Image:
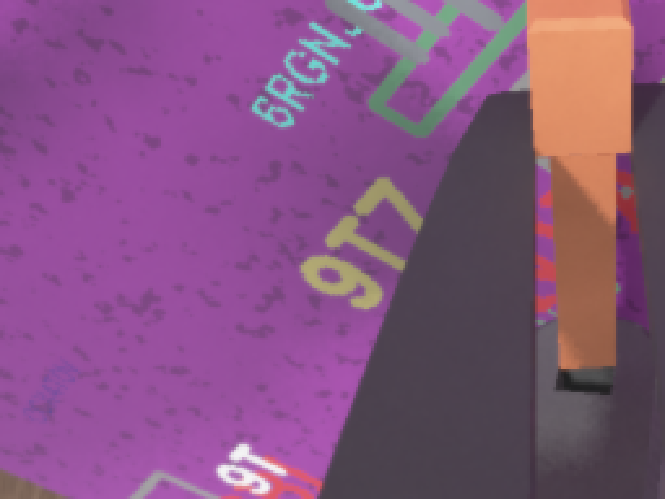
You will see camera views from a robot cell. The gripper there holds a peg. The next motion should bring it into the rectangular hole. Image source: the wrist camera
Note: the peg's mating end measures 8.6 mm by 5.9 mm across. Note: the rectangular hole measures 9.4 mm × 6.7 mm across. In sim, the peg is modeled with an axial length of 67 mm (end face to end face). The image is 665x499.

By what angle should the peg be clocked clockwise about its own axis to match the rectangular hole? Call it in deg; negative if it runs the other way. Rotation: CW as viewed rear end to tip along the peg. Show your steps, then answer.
Across its tip, its midline runs from (560, 354) to (614, 351)
Matched to the rectangular hole, that would run from (560, 350) to (614, 355)
So it's rolled about 10° counterclockwise
Final answer: +10
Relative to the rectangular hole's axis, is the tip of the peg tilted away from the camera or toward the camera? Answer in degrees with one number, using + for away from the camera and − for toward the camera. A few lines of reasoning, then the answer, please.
If it were straight, the peg would be seen about 36° from end-on
It's seen about 37° from end-on
Its rear end leans 37 - 36 = 1° away from the camera, so its tip points toward the camera
Final answer: -1
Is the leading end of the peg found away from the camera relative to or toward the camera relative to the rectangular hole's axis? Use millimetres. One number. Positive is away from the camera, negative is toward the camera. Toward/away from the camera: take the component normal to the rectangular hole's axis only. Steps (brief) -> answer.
Tip at (587, 353), rectangular hole at (585, 374)
Gap along the axis ≈ 8.8 mm
Pushed straight in, it lands at (589, 386)
Its miss has a component of 11.9 px toward the camera
Scale that way ≈ 5.32 px/mm
Offset = 11.9 / 5.32 = 2.2 mm
Final answer: -2.2
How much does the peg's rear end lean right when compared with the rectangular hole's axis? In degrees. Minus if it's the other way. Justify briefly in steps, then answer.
Tip at (587, 353)
50 mm back along its center line: (580, 108)
If it were straight, that would be at (571, 110)
The difference has a component of 9.2 px right
At about 7.76 px/mm, that's 9.2 / 7.76 = 1.2 mm
Its rear end leans asin(1.2 / 50) = 1° that way, so its tip points left
Final answer: +1
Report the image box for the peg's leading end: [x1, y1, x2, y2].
[559, 335, 615, 370]
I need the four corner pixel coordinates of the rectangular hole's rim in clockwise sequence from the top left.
(561, 355), (615, 359), (611, 395), (554, 390)
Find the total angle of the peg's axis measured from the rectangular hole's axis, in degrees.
1
